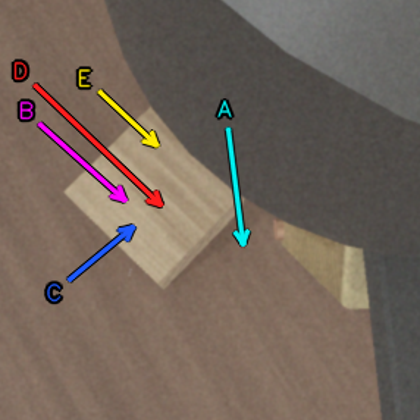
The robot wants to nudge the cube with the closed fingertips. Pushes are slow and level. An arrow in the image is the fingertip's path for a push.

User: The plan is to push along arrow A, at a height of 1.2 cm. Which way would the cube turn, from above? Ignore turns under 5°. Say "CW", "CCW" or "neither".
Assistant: CW
